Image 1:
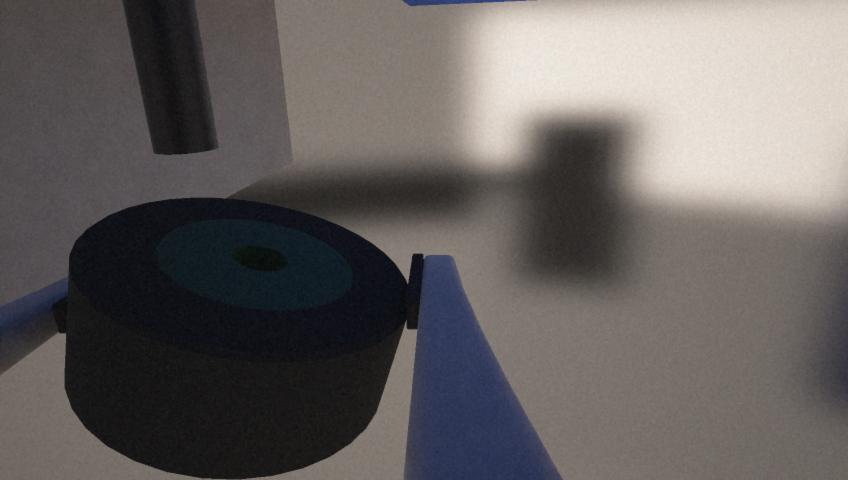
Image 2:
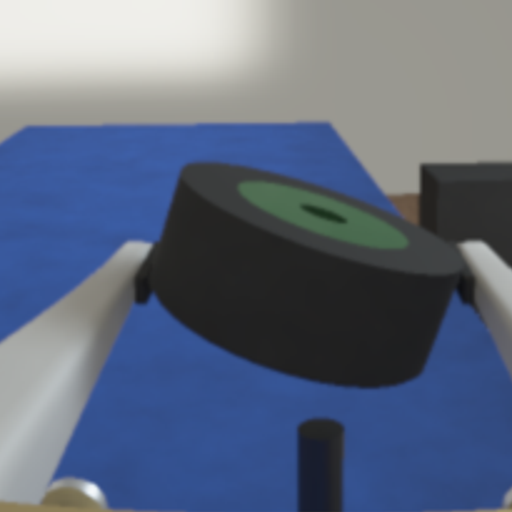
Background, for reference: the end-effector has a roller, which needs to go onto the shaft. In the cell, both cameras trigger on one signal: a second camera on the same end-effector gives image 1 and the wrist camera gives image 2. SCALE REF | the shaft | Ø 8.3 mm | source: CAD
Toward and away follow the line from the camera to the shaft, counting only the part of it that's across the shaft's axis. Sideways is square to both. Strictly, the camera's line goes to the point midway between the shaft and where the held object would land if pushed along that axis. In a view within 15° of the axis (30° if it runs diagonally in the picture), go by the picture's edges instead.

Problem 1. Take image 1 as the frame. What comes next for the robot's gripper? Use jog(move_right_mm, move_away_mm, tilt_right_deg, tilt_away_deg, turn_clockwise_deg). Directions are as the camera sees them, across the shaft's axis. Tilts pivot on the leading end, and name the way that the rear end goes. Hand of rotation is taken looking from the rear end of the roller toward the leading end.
jog(-7.7, -2.9, 16, -9, 0)
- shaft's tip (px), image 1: (186, 149)
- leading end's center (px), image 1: (260, 258)
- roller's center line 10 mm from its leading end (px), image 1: (250, 311)
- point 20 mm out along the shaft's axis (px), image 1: (211, 282)
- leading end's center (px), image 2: (287, 319)
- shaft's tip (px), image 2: (320, 428)
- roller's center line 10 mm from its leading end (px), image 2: (305, 266)
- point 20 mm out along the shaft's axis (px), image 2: (321, 323)
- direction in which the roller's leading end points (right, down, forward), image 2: [-0.31, 0.94, 0.12]
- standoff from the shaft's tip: 18 mm
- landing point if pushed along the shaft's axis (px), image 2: (288, 413)
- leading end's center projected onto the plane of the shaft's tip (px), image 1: (243, 141)
